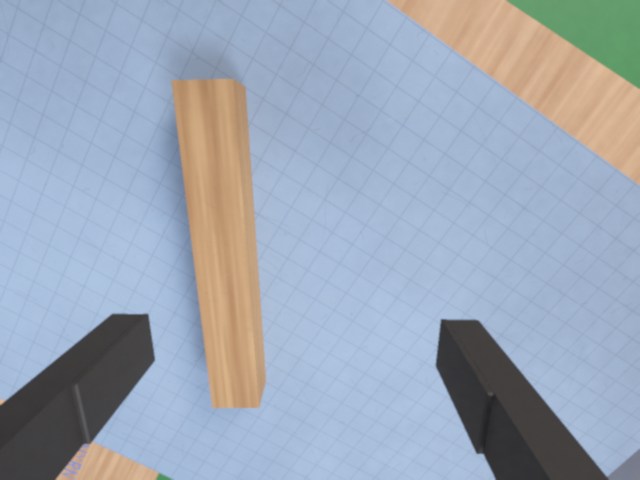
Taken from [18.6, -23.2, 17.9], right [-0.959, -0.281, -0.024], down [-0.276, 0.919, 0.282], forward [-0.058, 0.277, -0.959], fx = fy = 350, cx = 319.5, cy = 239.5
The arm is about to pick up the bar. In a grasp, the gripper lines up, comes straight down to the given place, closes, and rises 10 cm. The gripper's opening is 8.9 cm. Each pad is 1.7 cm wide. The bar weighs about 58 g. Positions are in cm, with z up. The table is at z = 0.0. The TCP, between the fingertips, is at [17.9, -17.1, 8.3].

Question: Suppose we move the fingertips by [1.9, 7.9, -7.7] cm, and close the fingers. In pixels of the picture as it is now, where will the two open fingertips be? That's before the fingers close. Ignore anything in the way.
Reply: [163, 369] and [315, 372]

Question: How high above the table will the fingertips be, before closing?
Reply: 0.6 cm

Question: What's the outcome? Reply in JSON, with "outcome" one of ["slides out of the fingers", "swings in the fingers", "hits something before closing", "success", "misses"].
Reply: {"outcome": "success"}

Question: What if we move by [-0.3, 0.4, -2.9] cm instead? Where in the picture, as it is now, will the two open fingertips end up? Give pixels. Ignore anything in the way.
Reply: [194, 307] and [419, 311]

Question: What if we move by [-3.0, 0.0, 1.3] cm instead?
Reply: [235, 388] and [552, 395]

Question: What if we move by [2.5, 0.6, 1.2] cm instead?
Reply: [39, 355] and [356, 361]

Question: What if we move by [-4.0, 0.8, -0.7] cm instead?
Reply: [273, 375] and [533, 381]

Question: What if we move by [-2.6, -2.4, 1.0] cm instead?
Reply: [242, 307] and [573, 313]

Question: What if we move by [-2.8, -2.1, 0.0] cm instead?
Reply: [253, 301] and [551, 306]

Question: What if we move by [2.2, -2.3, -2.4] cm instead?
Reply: [134, 229] and [383, 232]

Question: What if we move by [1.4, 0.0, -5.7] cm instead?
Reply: [182, 262] and [372, 265]
